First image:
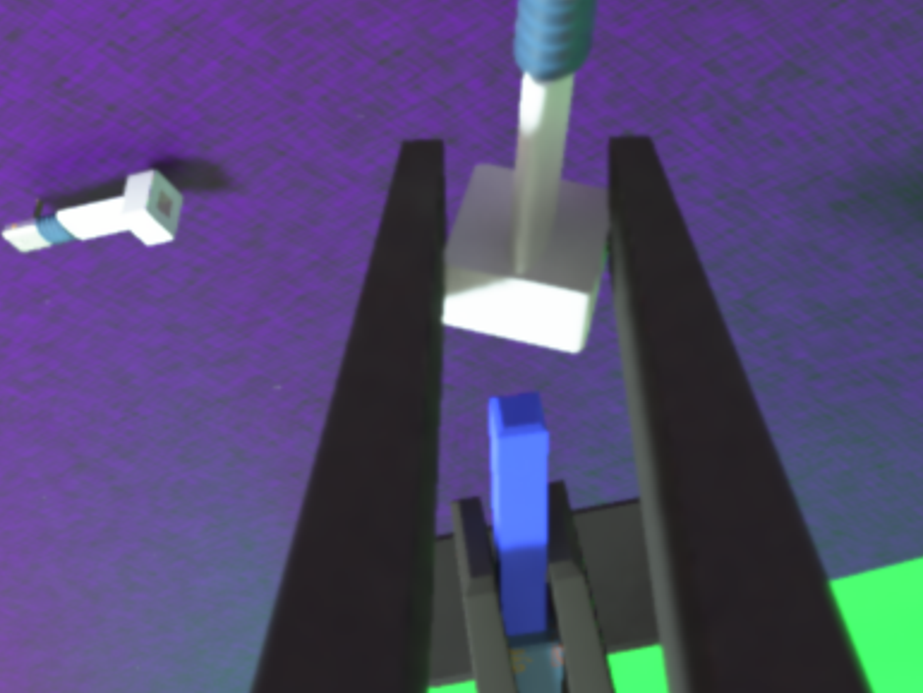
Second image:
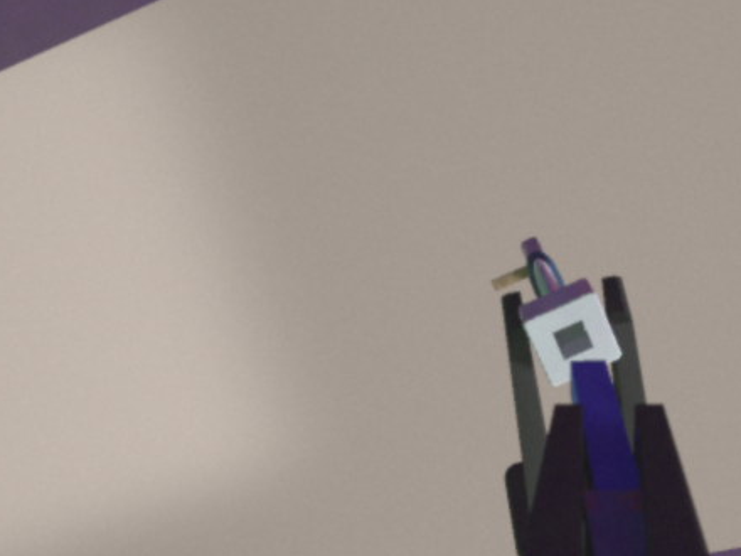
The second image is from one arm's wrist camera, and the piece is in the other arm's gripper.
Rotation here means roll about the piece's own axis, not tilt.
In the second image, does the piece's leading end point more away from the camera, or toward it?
Toward
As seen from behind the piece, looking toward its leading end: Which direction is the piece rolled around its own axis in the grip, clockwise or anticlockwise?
Clockwise
